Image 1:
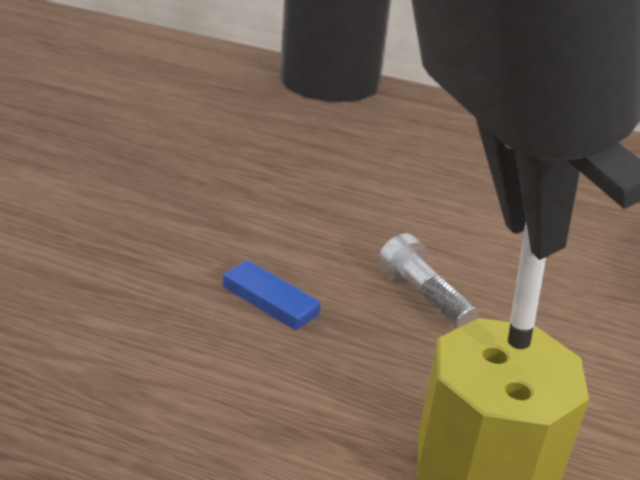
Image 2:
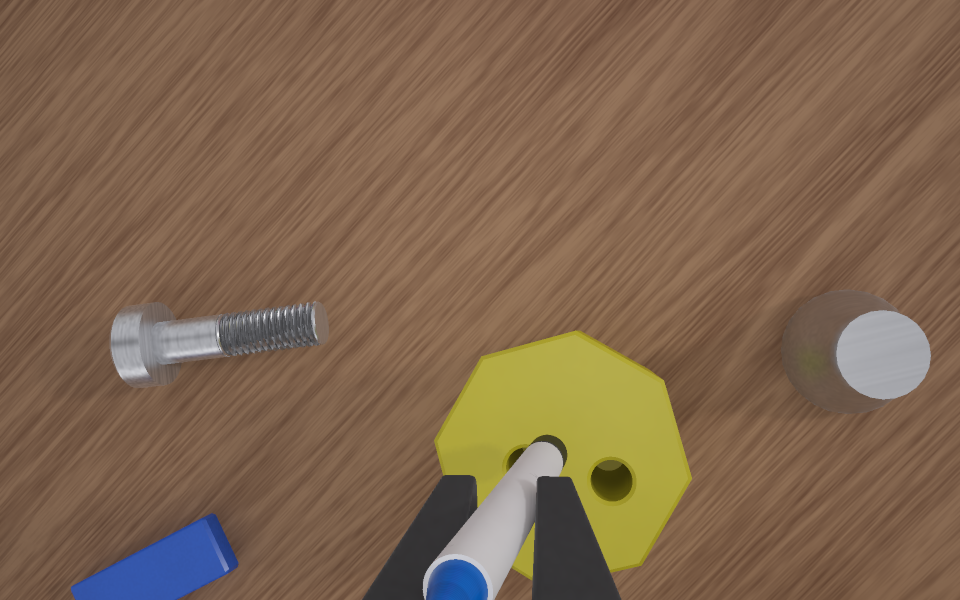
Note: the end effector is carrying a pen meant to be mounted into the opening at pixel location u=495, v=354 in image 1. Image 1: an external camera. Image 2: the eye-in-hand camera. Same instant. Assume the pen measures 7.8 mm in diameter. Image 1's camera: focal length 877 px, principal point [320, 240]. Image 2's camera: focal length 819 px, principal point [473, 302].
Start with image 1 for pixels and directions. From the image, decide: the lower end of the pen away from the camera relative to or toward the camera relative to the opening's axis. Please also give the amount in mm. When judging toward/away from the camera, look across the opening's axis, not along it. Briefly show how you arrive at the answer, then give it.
Leading end at [518, 344], opening at [495, 354]
Gap along the axis ≈ 7.5 mm
Pushed straight in, it lands at [514, 361]
Its miss has a component of 1.5 px toward the camera
Scale that way ≈ 1.84 px/mm
Offset = 1.5 / 1.84 = 0.8 mm
Answer: Toward, 0.8 mm
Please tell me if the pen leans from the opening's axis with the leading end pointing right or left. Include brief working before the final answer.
Leading end at [518, 344]
30 mm back along its center line: [531, 269]
If it were straight, that would be at [538, 272]
The difference has a component of 7.6 px left
At about 3.23 px/mm, that's 7.6 / 3.23 = 2.4 mm
Its rear end leans asin(2.4 / 30) = 5° that way, so its leading end points right
Answer: Right
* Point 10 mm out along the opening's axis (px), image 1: [500, 331]
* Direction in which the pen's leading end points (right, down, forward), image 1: [-0.01, 0.86, 0.51]
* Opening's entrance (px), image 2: [526, 468]
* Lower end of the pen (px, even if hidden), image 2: [548, 453]
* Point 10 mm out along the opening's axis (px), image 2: [521, 477]
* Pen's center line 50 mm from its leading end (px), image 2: [503, 521]
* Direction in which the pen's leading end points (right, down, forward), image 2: [0.21, -0.01, 0.98]
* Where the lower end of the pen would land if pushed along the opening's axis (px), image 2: [550, 447]
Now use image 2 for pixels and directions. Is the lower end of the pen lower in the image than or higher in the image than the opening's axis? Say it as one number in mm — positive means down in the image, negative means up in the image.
-4.4
